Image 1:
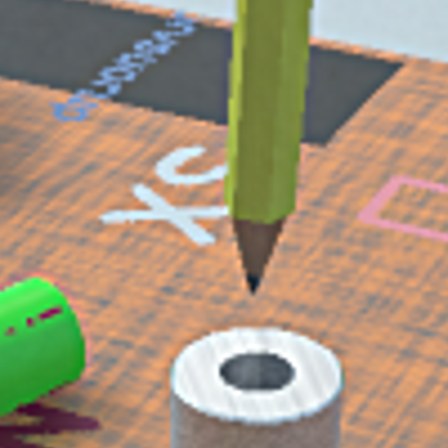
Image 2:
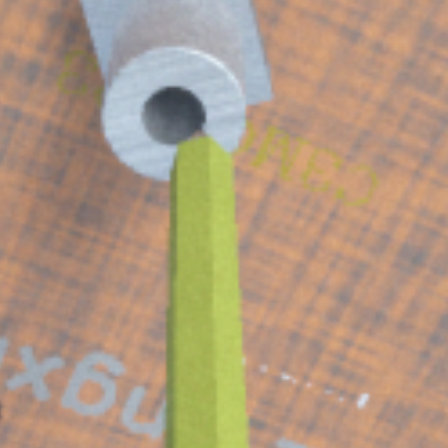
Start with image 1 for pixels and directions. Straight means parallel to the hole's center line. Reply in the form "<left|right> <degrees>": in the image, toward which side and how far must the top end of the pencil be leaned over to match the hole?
left 2

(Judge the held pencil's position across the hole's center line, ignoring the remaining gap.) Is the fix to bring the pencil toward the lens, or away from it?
Toward the lens, 3.9 mm.

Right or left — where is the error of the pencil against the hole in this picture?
Left

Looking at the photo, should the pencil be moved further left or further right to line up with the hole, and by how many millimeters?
Further right, 1.0 mm
